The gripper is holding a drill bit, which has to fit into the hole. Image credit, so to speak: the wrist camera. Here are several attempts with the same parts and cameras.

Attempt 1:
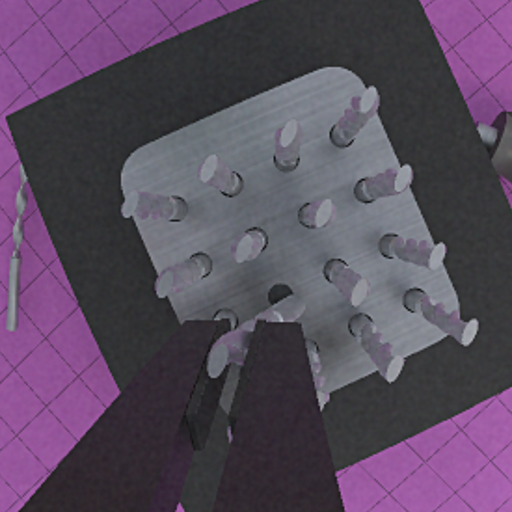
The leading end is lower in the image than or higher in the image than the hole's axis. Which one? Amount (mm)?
0.9 mm lower
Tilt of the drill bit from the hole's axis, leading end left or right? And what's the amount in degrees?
10° right
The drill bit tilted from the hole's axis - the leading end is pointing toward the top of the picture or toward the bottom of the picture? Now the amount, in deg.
1° down
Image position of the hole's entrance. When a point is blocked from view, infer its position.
(280, 296)
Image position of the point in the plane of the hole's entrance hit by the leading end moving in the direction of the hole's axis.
(293, 300)
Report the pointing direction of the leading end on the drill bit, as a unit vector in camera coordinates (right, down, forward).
[0.00, 0.03, 1.00]

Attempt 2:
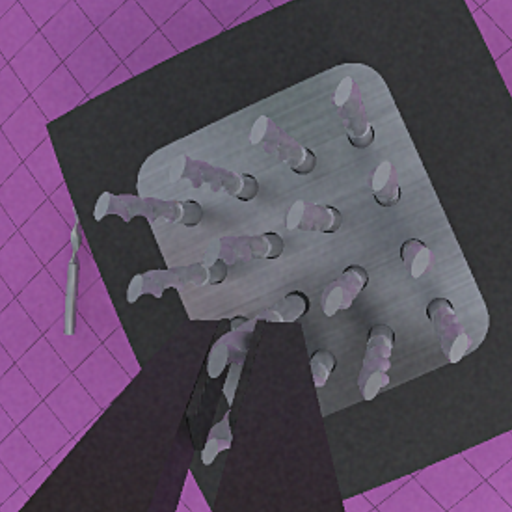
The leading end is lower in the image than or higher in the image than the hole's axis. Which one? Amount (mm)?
0.0 mm
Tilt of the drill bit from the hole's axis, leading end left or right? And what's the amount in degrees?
0°
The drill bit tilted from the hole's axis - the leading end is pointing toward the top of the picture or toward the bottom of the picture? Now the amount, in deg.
0°
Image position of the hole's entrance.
(296, 304)
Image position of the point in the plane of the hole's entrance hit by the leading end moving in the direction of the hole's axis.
(296, 304)
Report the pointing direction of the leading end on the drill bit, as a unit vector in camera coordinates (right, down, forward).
[0.00, 0.03, 1.00]

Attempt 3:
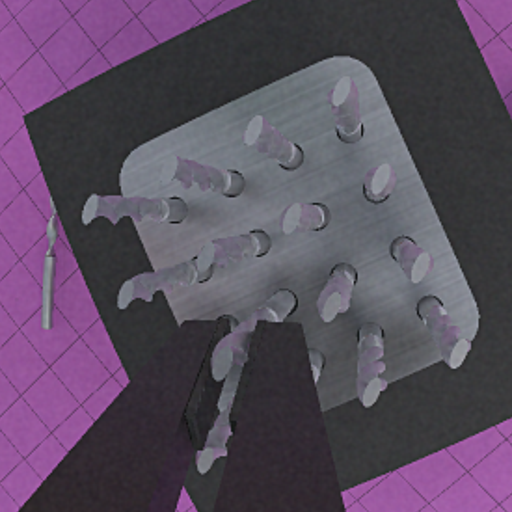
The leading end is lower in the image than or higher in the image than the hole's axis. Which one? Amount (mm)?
0.4 mm higher
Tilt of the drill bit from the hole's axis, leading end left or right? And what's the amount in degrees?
0°
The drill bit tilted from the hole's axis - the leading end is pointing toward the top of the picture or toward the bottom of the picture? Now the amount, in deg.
0°
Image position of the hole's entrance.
(284, 302)
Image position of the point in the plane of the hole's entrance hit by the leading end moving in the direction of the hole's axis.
(284, 300)
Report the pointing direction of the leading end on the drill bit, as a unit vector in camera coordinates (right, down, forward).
[-0.04, 0.00, 1.00]

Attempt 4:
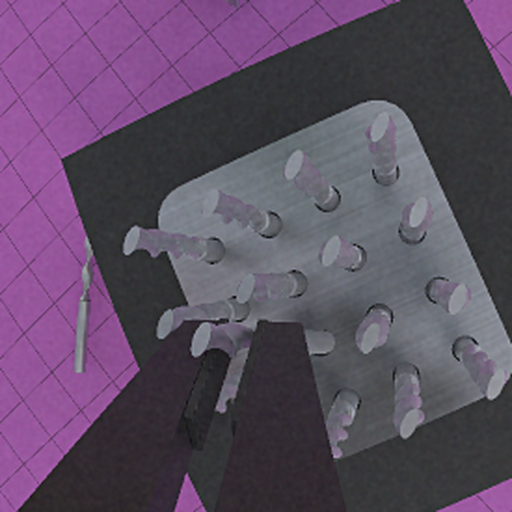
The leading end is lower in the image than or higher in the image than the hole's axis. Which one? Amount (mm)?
0.4 mm higher
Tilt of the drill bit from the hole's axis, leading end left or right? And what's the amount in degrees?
8° right
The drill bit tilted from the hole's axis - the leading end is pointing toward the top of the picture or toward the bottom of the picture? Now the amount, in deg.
6° down
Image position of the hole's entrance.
(320, 343)
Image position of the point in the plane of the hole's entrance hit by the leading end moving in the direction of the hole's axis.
(325, 341)
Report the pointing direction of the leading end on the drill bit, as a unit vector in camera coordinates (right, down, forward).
[0.14, 0.19, 0.97]
